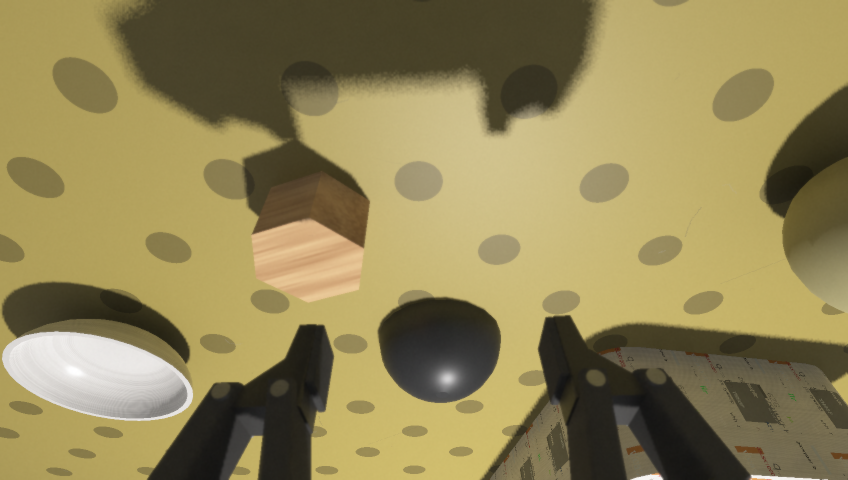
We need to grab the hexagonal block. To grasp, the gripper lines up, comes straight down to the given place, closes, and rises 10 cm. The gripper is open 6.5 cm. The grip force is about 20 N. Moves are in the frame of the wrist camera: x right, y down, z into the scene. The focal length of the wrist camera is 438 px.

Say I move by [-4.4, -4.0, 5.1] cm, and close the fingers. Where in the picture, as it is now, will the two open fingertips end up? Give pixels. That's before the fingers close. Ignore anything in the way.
[251, 218] and [404, 212]

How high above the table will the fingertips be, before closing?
0.8 cm

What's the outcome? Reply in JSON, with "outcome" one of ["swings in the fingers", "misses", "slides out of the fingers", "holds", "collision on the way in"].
{"outcome": "holds"}

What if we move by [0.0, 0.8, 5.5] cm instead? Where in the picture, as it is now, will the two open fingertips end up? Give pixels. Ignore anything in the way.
[357, 329] and [506, 323]
